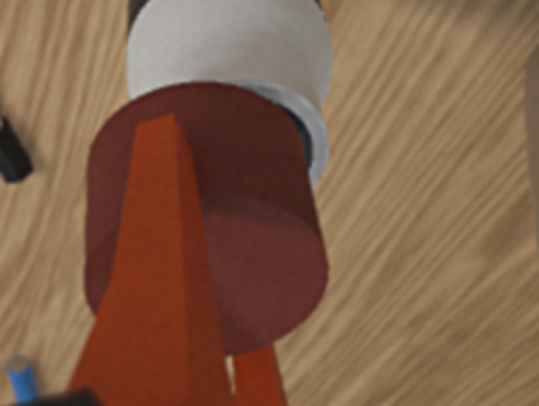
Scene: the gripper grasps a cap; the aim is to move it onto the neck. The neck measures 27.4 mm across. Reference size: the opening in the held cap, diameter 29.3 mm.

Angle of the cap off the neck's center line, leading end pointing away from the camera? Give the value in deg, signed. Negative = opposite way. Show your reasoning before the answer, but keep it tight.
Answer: If it were straight, the cap would be seen about 37° from end-on
It's seen about 41° from end-on
Its tail end leans 41 - 37 = 4° farther from the camera, so its leading end points closer to the camera
=> -4
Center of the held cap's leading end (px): (194, 169)
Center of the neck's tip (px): (240, 158)
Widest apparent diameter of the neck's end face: 172 px
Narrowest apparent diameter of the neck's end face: 137 px
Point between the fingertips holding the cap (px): (211, 237)
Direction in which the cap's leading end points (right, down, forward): [-0.02, -0.73, 0.68]
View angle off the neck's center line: 37°
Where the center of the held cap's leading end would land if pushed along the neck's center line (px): (194, 160)
